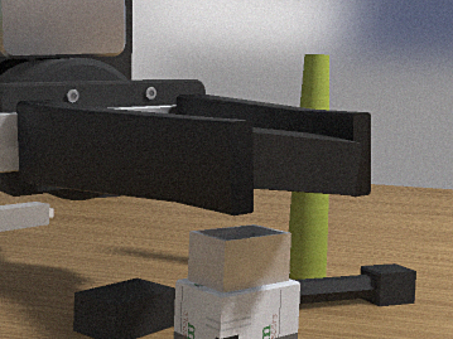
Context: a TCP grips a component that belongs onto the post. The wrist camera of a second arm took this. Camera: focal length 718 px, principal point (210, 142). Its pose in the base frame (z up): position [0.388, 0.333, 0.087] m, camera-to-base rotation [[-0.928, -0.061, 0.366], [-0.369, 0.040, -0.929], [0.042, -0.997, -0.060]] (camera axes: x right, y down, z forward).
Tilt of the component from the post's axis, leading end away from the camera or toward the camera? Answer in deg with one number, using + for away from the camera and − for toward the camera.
1
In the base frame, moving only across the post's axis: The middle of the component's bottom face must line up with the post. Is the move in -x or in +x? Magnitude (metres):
0.0179 m +x
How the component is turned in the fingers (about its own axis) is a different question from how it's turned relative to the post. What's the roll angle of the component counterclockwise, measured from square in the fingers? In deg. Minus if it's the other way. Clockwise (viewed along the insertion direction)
-14
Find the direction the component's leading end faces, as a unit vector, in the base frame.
[0.08, 0.01, -1.00]
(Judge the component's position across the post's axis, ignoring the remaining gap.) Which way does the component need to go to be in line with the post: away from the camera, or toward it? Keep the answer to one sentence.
It needs to go away from the camera.
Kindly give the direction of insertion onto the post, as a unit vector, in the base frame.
[0.00, 0.00, -1.00]
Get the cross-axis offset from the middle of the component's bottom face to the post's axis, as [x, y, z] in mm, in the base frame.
[17.9, -17.8, 0.0]
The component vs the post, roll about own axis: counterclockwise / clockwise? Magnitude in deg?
19° clockwise
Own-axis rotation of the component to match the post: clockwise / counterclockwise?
counterclockwise
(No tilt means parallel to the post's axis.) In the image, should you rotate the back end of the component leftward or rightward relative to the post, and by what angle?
Leftward, 5°
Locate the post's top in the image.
(240, 232)
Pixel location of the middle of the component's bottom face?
(283, 185)
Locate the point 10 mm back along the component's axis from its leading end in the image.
(288, 149)
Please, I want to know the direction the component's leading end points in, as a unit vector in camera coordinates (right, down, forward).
[-0.12, 0.99, 0.08]
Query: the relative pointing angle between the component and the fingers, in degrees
94
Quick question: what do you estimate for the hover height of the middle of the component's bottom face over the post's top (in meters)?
0.0178
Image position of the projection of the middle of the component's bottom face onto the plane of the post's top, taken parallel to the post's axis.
(280, 249)
